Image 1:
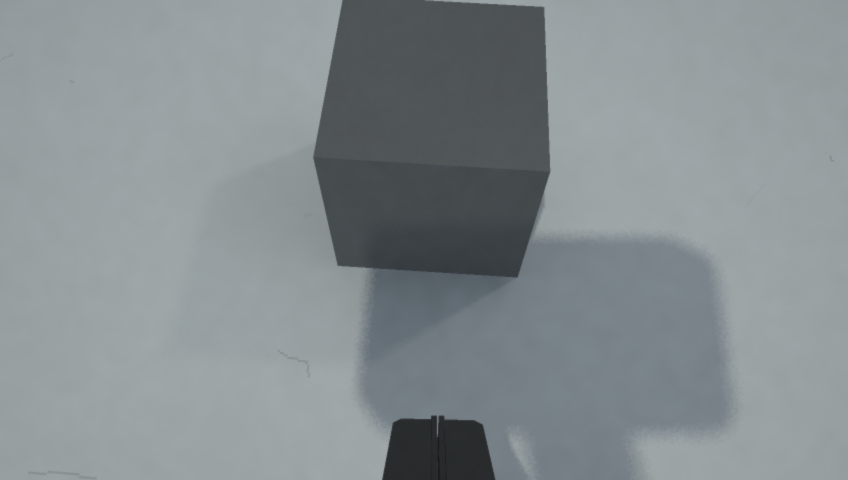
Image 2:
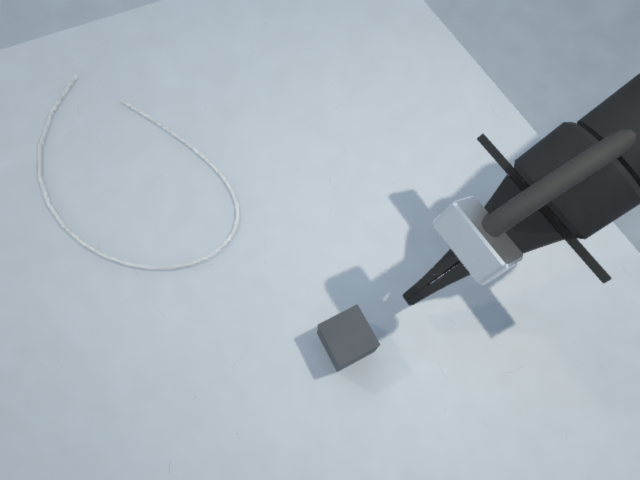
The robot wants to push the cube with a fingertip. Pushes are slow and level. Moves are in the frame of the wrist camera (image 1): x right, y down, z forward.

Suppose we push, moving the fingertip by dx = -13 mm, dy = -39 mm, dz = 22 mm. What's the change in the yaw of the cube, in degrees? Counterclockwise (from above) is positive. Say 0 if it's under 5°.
-11
